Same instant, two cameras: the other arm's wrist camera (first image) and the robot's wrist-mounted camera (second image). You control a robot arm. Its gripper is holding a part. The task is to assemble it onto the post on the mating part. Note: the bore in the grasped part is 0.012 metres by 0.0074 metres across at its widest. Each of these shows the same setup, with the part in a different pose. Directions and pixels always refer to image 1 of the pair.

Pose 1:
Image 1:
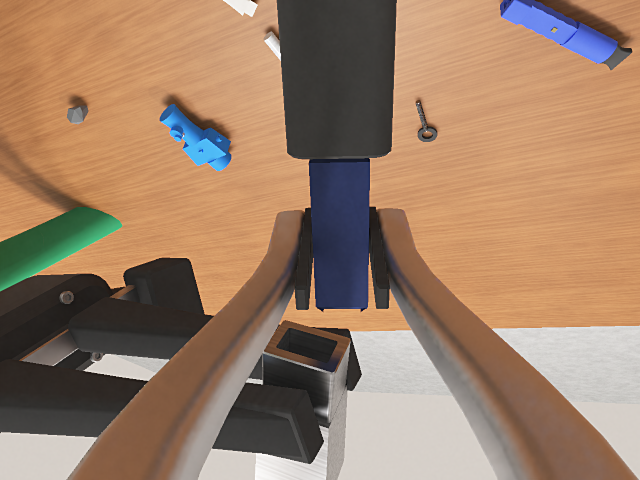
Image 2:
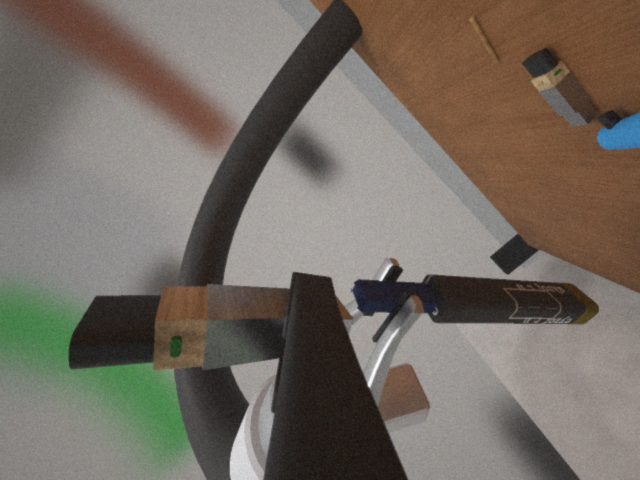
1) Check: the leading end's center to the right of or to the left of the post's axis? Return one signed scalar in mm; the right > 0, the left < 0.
-8.0
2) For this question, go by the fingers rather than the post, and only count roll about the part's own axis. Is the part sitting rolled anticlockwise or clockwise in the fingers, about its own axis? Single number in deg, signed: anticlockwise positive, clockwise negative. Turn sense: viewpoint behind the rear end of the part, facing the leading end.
-6.2
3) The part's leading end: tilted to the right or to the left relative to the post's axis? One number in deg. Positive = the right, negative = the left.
+5.0
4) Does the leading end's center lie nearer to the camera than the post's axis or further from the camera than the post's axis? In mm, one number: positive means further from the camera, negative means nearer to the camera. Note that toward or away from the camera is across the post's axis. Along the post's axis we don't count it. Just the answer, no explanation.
-3.5

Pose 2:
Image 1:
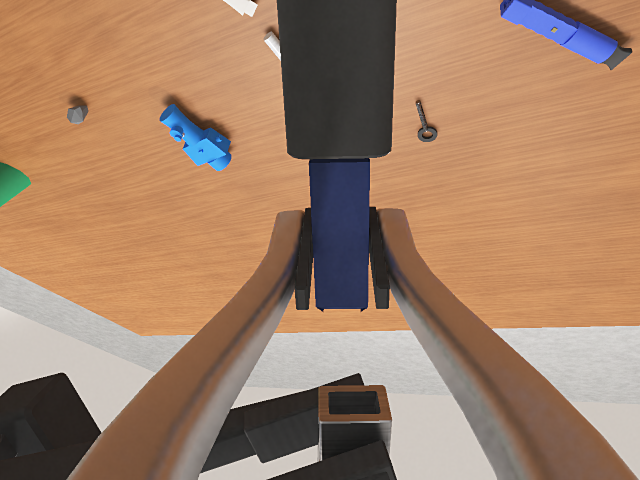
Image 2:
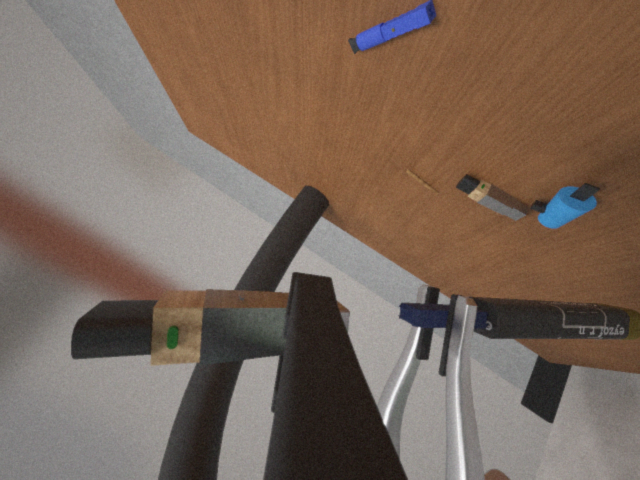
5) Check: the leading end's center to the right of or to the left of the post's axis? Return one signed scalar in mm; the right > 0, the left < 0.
+2.4
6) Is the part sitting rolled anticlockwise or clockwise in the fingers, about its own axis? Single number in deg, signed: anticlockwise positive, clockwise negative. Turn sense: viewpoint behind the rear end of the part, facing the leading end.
+8.5
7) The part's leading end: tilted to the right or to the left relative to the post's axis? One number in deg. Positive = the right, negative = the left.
+1.5
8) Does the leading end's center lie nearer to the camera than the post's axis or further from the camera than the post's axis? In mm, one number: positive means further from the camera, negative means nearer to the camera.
-3.1

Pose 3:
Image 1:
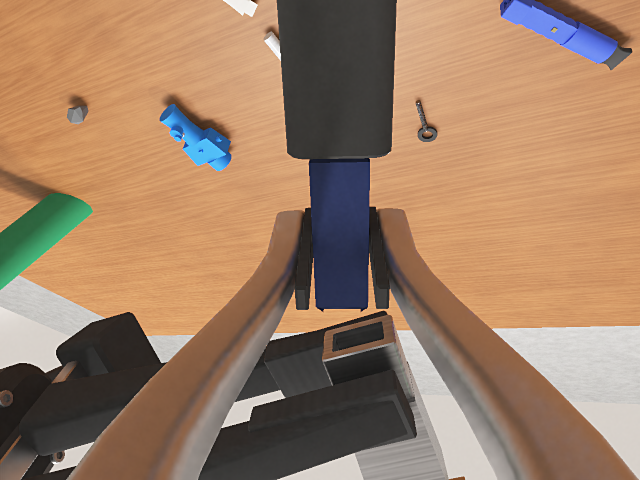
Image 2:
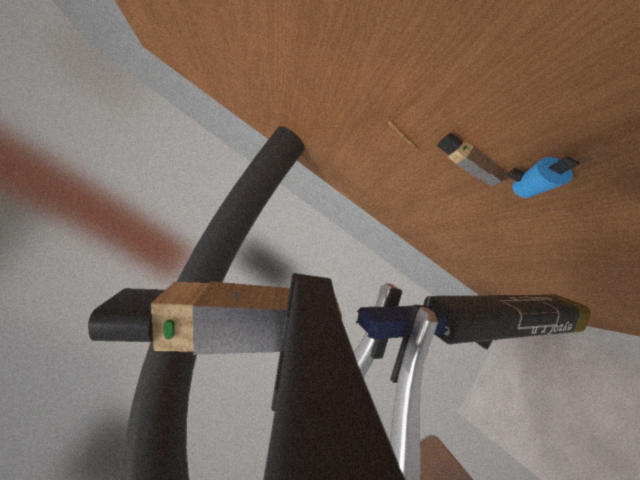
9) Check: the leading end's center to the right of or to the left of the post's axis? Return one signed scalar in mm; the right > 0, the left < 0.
+3.4
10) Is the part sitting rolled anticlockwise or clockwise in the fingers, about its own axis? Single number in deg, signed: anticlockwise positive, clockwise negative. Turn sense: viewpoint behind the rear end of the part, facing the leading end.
-1.0
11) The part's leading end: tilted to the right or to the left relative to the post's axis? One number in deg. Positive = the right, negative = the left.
-17.4
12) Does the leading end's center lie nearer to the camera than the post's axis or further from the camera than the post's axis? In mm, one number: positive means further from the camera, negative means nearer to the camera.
-0.1

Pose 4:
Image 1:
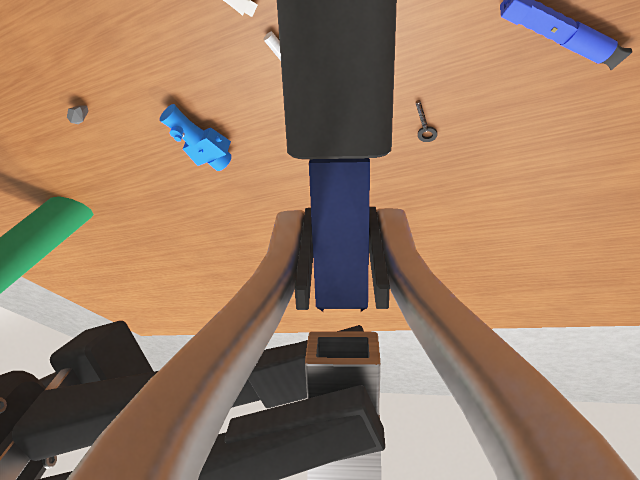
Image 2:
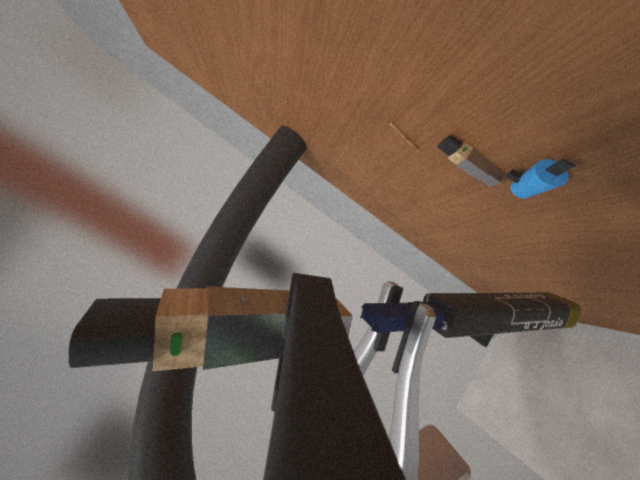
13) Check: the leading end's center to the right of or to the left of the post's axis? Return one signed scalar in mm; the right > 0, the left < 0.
0.0
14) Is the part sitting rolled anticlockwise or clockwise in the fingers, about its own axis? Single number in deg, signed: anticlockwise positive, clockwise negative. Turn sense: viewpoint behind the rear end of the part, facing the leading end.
0.0
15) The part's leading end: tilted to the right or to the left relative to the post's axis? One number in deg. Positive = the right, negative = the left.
0.0
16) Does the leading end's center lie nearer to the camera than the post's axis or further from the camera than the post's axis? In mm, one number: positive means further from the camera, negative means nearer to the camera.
0.0
